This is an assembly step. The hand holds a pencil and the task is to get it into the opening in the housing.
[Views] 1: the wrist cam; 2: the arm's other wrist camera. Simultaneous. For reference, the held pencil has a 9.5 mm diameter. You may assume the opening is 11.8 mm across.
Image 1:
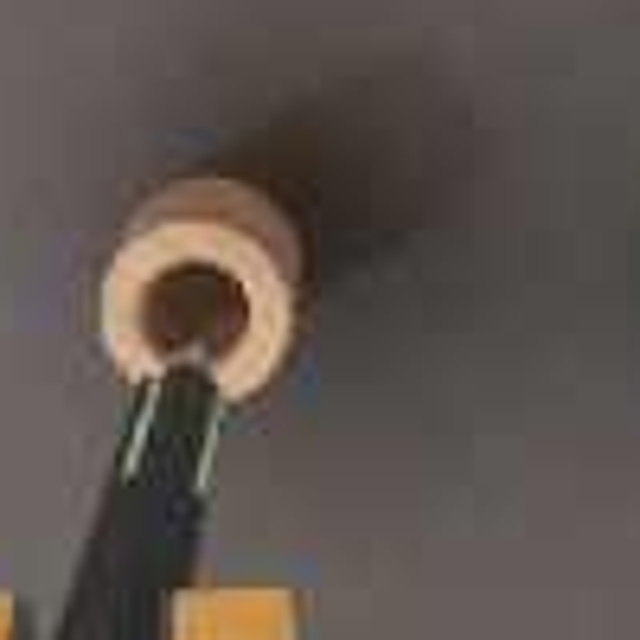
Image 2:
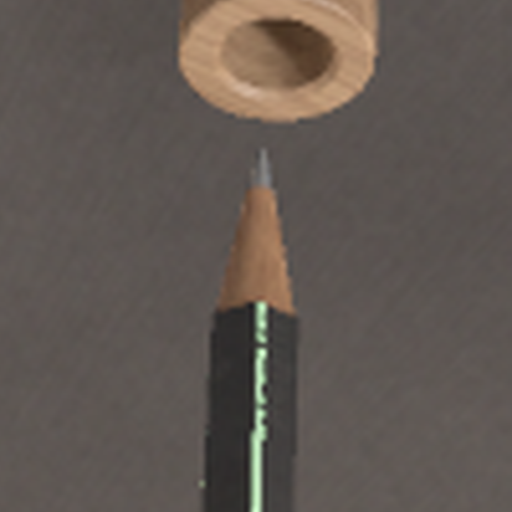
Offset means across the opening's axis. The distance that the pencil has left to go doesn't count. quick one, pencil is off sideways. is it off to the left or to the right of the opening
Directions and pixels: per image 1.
to the right
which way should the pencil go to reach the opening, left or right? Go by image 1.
left
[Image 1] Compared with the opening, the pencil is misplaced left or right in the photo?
Right
